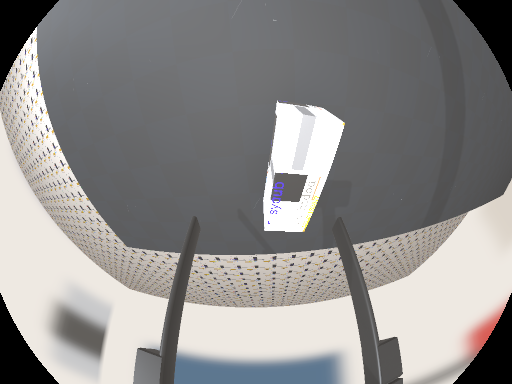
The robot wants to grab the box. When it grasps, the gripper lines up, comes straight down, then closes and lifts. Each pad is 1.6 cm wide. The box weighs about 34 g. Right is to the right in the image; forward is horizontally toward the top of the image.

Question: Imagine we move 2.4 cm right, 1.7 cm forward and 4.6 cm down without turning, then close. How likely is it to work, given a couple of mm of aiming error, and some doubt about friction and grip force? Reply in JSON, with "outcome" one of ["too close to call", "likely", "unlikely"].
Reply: {"outcome": "likely"}

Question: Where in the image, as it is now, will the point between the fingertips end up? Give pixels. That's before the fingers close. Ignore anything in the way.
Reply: (294, 167)

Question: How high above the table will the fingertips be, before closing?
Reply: 0.8 cm
